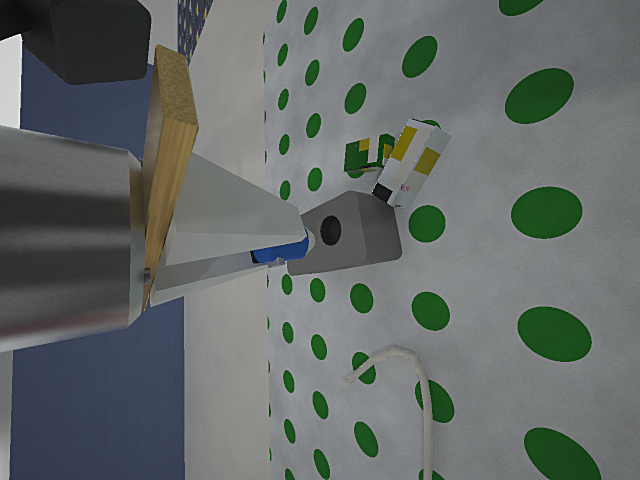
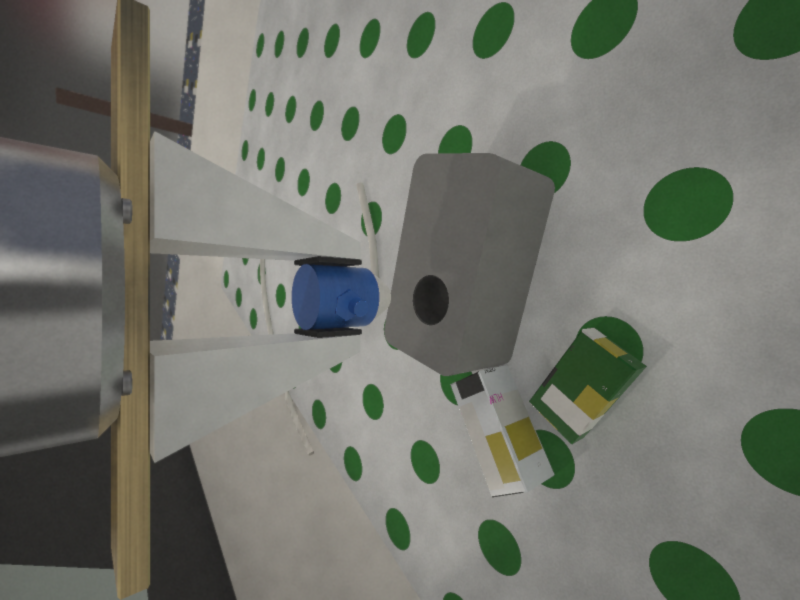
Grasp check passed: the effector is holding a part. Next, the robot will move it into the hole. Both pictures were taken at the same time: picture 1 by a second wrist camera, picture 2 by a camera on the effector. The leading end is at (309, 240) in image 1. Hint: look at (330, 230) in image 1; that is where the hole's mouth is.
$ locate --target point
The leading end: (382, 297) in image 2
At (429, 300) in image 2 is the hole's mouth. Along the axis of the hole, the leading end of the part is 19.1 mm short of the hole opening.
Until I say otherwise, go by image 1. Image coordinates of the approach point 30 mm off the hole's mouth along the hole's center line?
(293, 229)
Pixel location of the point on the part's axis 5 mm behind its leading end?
(303, 240)
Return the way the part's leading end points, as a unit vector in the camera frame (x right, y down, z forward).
[0.75, -0.02, 0.66]
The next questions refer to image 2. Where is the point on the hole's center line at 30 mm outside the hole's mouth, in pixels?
(371, 300)
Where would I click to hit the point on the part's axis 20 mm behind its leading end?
(337, 297)
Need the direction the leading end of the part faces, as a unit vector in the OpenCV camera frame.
[0.77, 0.00, 0.64]
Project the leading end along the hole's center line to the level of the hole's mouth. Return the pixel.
(418, 297)
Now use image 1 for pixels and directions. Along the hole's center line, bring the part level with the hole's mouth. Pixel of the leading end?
(332, 240)
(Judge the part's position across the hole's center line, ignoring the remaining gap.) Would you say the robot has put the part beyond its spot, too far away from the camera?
No
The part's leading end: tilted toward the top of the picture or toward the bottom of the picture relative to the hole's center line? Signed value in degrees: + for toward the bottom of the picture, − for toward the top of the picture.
-1
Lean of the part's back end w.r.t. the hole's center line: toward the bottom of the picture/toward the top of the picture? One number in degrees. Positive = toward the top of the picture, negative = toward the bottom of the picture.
-1
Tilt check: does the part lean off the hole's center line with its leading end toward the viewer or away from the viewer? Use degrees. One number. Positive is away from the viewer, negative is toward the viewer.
1
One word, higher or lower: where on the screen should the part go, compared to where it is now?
higher
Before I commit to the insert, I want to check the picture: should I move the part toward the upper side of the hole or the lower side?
Move it toward the upper side in the picture.
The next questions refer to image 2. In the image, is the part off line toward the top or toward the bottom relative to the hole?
Toward the top
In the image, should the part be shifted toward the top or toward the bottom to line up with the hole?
Toward the bottom
